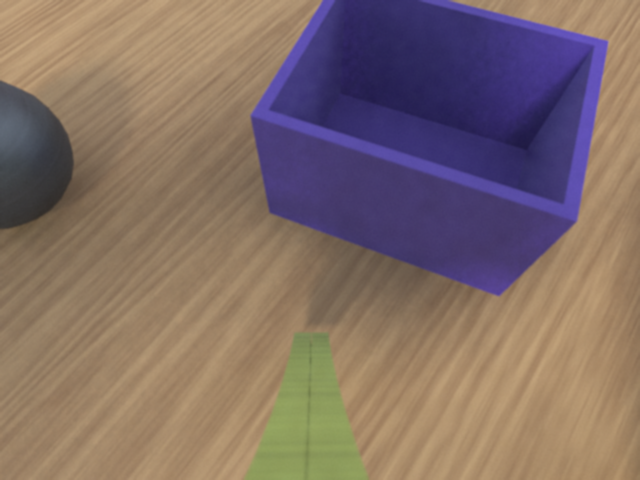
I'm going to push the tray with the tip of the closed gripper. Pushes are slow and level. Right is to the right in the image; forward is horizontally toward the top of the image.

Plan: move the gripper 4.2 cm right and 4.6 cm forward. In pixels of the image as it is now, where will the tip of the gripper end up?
(424, 221)

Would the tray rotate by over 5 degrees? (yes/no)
yes
